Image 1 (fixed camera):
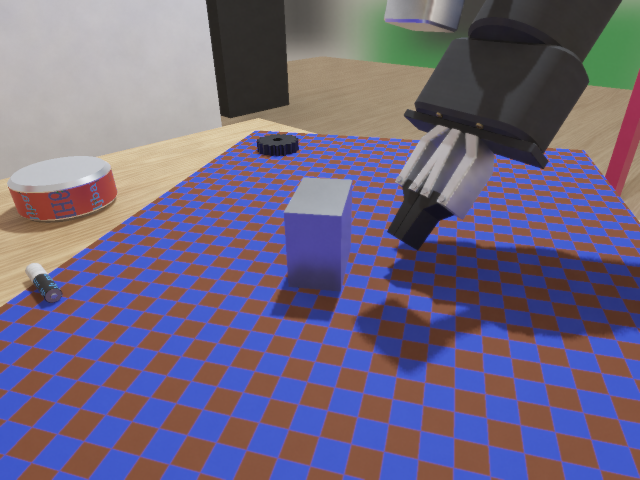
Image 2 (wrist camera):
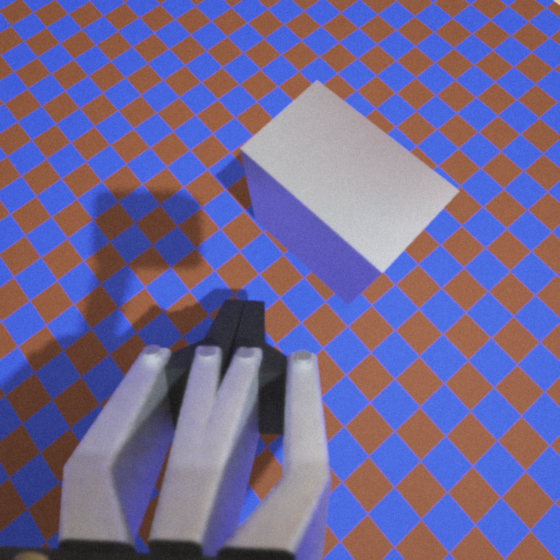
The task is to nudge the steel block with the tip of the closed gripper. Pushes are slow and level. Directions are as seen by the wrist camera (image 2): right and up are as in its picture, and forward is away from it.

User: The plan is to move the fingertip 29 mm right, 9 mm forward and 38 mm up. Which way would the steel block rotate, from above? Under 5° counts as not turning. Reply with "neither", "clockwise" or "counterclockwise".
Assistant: neither
